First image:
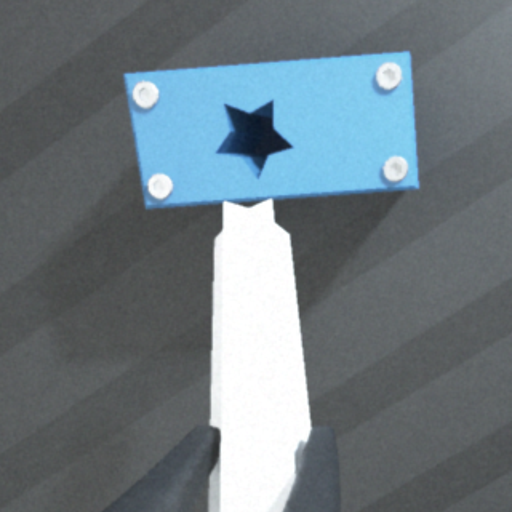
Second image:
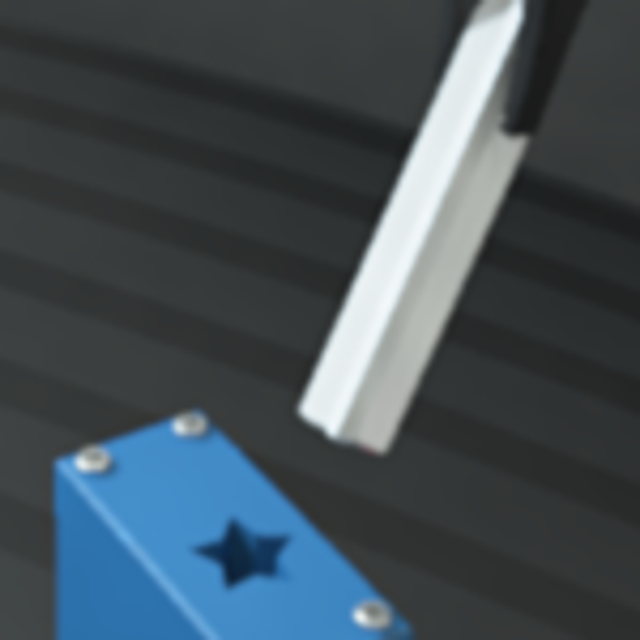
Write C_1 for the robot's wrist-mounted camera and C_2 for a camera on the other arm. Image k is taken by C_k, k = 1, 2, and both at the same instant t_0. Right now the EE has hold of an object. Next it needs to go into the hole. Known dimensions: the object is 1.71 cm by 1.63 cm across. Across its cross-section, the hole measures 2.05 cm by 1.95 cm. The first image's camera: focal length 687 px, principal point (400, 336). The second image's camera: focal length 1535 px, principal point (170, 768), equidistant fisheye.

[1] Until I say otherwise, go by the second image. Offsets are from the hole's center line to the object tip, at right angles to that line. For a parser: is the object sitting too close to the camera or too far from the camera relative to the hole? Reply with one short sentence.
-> It is too far from the camera.
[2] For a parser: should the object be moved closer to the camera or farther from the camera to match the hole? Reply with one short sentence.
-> It should be moved closer to the camera.
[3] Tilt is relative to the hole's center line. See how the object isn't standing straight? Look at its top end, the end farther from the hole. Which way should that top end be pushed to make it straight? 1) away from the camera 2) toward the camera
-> 2
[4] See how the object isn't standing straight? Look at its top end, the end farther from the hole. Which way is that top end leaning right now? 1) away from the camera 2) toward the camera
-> 1
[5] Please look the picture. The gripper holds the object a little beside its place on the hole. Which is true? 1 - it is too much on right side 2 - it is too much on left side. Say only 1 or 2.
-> 1
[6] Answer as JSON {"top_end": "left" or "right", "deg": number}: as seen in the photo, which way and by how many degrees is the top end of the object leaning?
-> {"top_end": "right", "deg": 16}
